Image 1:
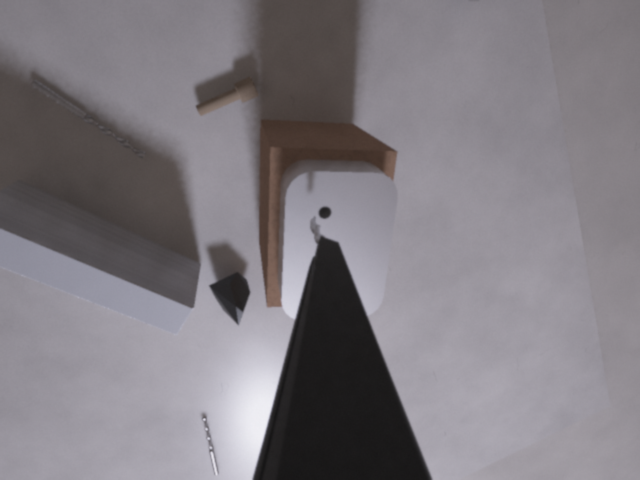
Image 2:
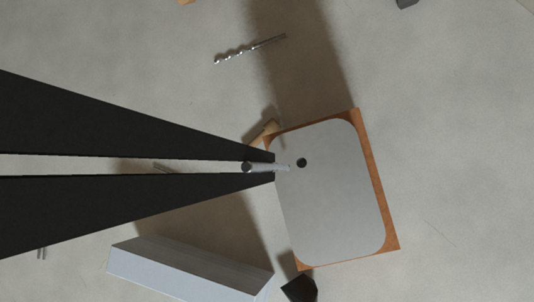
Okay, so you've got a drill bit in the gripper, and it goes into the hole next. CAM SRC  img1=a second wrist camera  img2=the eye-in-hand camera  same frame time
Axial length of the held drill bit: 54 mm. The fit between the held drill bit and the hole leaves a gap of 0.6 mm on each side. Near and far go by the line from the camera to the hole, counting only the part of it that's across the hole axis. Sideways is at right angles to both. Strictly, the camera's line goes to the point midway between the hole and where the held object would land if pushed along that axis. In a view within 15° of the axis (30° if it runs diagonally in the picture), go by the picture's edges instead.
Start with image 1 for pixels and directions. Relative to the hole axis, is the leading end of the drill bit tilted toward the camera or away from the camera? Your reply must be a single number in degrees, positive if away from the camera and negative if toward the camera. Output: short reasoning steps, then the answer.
Leading end at (312, 220)
10 mm back along its center line: (317, 231)
If it were straight, that would be at (318, 232)
The difference has a component of 0.5 px toward the camera
At about 2.9 px/mm, that's 0.5 / 2.9 = 0.2 mm
Its rear end leans asin(0.2 / 10) = 1° that way, so its leading end points away from the camera
Final answer: 1

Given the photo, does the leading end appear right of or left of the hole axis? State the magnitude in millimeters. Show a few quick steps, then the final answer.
Leading end at (312, 220), hole at (324, 212)
Gap along the axis ≈ 6.1 mm
Pushed straight in, it lands at (310, 214)
Its miss has a component of 14.1 px left
Scale that way ≈ 2.87 px/mm
Offset = 14.1 / 2.87 = 4.9 mm
Final answer: 4.9 mm left
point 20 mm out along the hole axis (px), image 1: (337, 234)
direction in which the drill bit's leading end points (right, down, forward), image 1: [-0.17, -0.39, 0.91]
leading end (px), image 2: (287, 167)
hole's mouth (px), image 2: (301, 162)
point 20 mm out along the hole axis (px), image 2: (293, 162)
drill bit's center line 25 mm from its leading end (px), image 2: (272, 167)
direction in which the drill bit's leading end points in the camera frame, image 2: [0.26, 0.03, 0.96]
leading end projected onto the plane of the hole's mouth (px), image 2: (290, 167)
